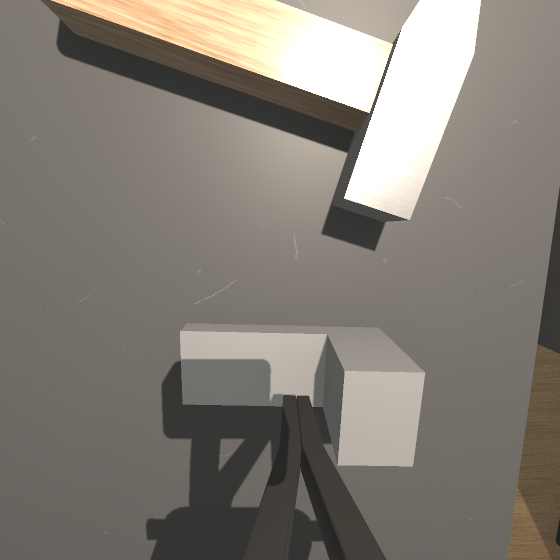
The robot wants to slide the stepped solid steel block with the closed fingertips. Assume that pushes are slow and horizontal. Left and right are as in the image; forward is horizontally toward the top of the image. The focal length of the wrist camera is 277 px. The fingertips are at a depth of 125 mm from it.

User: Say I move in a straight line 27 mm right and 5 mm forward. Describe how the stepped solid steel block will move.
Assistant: It slides along with almost no turn.

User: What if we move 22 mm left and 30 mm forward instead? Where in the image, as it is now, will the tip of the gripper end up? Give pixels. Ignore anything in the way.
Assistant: [245, 344]

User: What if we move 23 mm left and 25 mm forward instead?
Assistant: [243, 354]

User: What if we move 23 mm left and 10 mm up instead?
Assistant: [241, 421]
